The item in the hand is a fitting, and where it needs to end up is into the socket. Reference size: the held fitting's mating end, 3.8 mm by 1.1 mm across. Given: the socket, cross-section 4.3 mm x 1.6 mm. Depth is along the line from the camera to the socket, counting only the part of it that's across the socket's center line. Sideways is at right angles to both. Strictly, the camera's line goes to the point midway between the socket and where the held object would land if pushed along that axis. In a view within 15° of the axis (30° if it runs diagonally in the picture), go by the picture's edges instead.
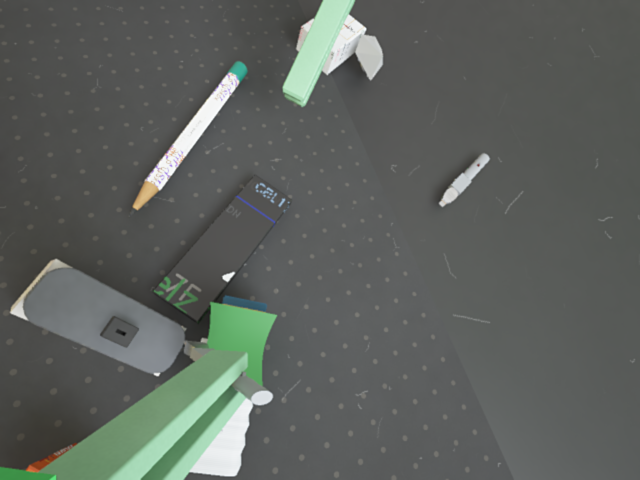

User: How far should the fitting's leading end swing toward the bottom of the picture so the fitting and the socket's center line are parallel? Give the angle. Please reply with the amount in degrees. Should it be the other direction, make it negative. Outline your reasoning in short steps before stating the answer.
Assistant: Leading end at (186, 341)
50 mm back along its center line: (234, 377)
If it were straight, that would be at (241, 364)
The difference has a component of 15.0 px toward the bottom of the picture
At about 3.22 px/mm, that's 15.0 / 3.22 = 4.7 mm
Its tail end leans asin(4.7 / 50) = 5° that way, so its leading end points toward the top of the picture
=> +5
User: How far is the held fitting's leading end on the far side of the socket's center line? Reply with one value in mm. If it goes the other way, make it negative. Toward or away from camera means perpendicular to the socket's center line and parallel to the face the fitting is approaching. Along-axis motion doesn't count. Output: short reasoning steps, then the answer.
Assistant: Leading end at (186, 341), socket at (121, 332)
Gap along the axis ≈ 10.3 mm
Pushed straight in, it lands at (178, 338)
Its miss has a component of 52.3 px to the far side
Scale that way ≈ 2.18 px/mm
Offset = 52.3 / 2.18 = 24.0 mm
=> +24.0
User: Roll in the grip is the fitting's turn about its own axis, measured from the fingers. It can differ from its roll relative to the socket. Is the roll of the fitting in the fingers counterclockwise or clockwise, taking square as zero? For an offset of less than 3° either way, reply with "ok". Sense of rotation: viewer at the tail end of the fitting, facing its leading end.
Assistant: clockwise
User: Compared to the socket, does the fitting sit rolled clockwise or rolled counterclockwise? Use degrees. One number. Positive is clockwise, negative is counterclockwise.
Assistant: -22
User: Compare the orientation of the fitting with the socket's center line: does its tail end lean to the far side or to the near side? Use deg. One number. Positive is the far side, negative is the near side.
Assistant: 0
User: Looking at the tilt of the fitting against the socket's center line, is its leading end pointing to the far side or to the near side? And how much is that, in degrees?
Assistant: 0°
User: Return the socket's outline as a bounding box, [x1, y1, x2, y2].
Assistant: [115, 328, 126, 336]
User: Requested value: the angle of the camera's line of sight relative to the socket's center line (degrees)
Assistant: 15°
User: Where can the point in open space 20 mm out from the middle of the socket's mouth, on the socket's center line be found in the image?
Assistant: (132, 339)
